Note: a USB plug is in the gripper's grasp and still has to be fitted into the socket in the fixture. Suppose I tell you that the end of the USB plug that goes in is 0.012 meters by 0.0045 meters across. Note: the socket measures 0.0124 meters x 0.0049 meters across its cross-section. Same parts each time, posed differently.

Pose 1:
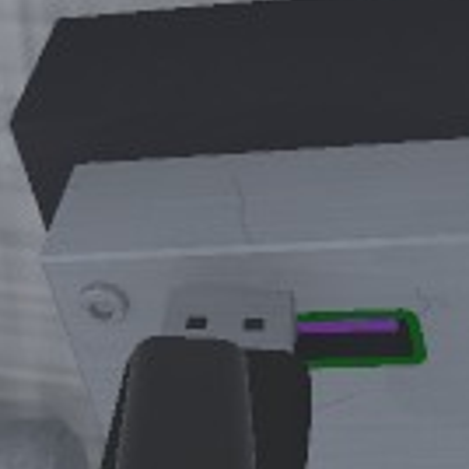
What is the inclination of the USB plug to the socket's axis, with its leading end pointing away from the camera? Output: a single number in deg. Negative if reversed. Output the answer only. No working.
9.5
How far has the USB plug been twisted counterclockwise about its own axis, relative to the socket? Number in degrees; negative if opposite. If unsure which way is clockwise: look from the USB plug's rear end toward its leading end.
-9.0
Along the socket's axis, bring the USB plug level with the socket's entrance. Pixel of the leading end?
[234, 301]
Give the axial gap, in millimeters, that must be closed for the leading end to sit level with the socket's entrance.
1.0 mm

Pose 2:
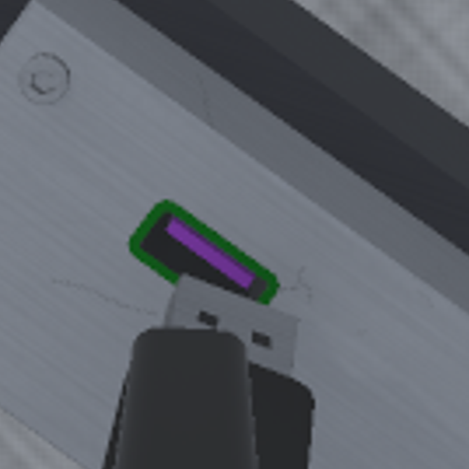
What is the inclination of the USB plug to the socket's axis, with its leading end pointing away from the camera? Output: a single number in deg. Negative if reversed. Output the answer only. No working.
-9.2
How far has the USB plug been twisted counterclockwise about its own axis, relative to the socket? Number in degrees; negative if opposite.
13.6
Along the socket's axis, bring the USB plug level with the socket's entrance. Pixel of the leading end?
[236, 297]
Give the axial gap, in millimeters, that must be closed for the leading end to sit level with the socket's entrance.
3.4 mm

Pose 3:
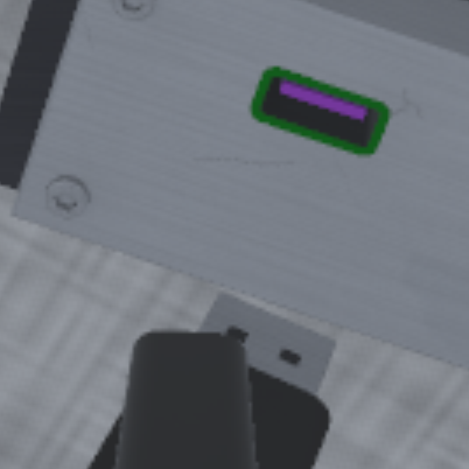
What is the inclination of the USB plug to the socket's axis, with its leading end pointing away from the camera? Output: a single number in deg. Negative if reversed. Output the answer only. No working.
2.8
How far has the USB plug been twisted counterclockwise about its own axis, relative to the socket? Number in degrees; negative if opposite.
1.7
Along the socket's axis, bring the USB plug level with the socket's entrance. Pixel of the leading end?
[295, 166]
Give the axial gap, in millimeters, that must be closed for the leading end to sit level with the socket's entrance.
31.1 mm

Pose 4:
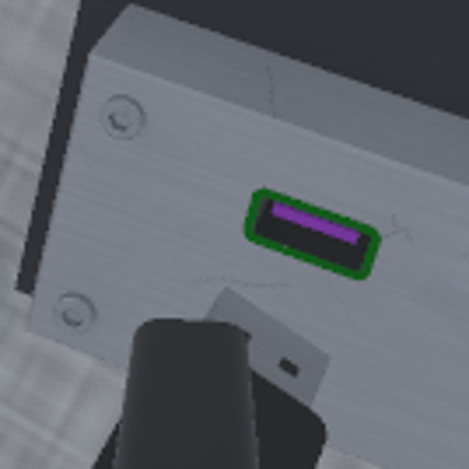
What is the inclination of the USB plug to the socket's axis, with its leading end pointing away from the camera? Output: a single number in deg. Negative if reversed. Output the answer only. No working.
2.5
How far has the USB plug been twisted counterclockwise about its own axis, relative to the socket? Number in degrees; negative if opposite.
-16.0
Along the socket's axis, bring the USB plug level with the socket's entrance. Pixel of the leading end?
[324, 211]
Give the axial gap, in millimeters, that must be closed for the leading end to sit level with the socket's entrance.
24.7 mm

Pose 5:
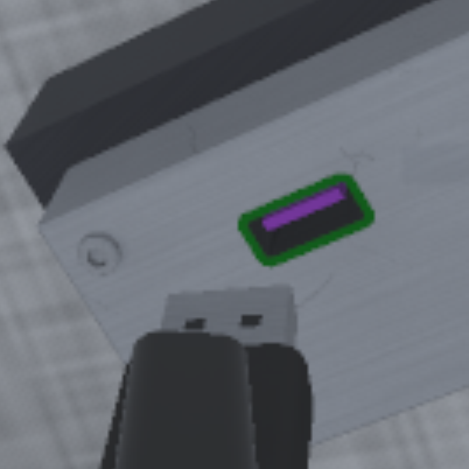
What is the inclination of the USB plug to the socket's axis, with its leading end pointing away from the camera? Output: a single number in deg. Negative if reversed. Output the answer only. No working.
-1.1
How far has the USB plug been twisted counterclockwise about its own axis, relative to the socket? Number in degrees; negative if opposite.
-21.5
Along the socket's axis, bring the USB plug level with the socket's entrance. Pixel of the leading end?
[275, 180]
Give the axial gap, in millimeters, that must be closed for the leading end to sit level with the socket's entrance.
25.7 mm

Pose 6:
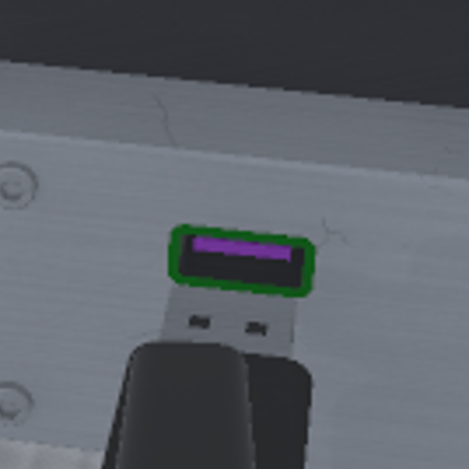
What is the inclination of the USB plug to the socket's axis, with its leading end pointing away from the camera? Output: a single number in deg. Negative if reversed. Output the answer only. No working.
0.0
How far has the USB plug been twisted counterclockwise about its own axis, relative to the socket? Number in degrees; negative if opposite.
0.0
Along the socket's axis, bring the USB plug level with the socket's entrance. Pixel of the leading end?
[241, 261]
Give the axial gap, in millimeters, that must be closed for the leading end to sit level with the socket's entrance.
8.4 mm

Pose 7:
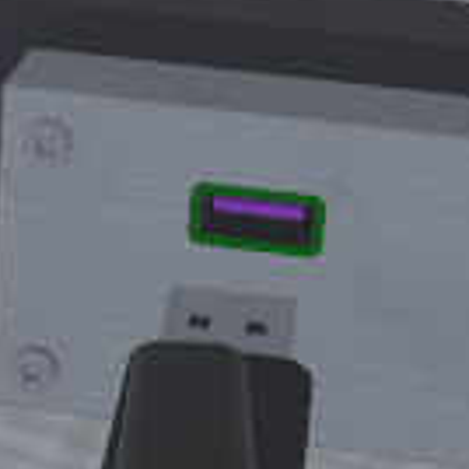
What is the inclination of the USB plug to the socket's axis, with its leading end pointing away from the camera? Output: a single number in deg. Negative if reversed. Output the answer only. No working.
-9.9
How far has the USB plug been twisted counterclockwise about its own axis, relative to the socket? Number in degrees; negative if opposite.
0.0
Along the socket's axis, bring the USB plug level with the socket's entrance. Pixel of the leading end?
[257, 219]
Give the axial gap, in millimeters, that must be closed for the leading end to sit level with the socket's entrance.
23.3 mm

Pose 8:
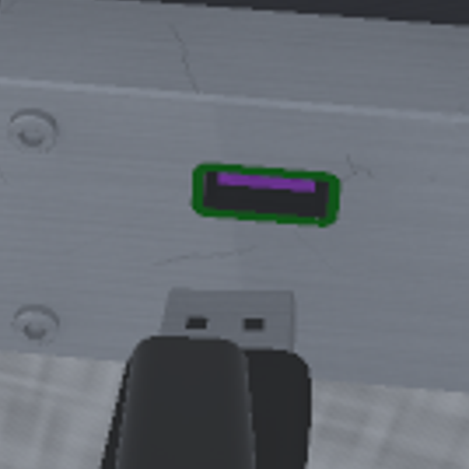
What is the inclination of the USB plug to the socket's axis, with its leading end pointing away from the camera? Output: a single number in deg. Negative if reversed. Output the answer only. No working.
10.3
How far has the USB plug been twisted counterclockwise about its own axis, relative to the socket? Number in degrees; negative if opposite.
6.7
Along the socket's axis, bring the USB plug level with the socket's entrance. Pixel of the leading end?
[240, 227]
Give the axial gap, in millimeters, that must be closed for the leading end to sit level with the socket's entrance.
11.2 mm
